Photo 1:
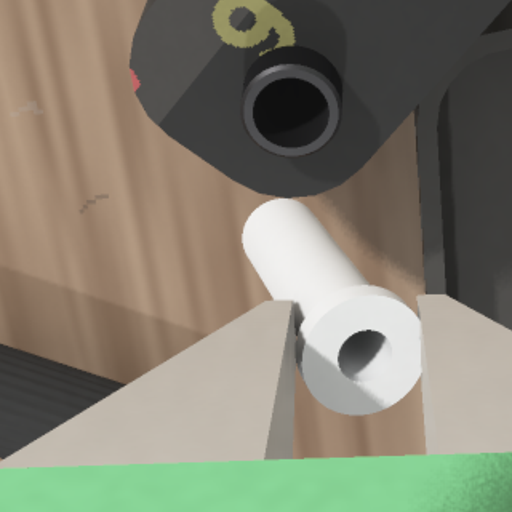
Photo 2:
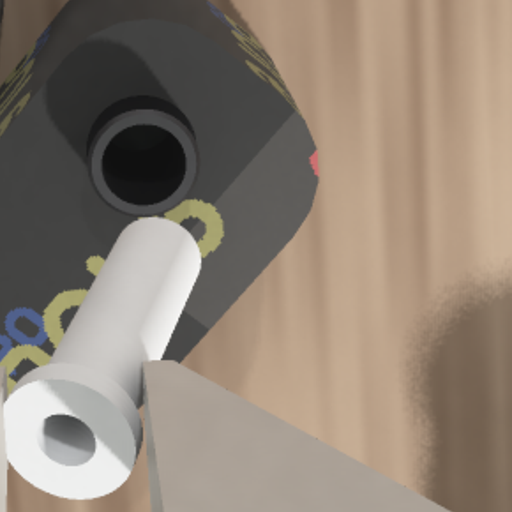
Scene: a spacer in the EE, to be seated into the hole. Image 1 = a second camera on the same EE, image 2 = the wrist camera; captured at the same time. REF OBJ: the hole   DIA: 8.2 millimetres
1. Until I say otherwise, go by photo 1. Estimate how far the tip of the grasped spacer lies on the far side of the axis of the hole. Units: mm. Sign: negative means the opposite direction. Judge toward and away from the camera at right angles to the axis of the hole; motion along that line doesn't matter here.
+0.2
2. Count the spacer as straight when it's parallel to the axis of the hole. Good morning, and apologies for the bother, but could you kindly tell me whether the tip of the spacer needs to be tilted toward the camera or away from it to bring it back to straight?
Toward
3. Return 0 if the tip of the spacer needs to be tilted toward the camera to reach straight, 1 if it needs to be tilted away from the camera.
0
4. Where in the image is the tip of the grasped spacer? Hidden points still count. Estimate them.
(280, 235)
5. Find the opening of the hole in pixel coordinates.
(291, 113)
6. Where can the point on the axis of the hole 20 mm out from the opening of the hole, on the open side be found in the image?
(283, 200)
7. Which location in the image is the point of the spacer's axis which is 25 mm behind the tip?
(360, 349)
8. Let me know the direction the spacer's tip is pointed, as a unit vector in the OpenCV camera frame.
[-0.26, -0.30, 0.92]
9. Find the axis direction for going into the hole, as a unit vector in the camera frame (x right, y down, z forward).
[0.02, -0.46, 0.89]
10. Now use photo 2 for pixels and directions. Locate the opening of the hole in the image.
(143, 165)
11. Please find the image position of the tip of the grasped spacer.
(157, 256)
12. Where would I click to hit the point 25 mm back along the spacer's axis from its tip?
(71, 430)
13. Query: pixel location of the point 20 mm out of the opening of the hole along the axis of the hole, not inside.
(153, 233)
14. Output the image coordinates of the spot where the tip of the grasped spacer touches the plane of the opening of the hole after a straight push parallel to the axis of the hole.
(144, 162)
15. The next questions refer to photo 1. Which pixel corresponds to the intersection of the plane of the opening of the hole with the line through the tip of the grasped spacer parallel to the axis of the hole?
(290, 115)
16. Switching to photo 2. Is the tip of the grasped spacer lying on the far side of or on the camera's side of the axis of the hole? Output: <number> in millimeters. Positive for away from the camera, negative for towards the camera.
-0.2
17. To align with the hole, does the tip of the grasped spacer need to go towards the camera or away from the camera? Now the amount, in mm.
Away, 0.2 mm
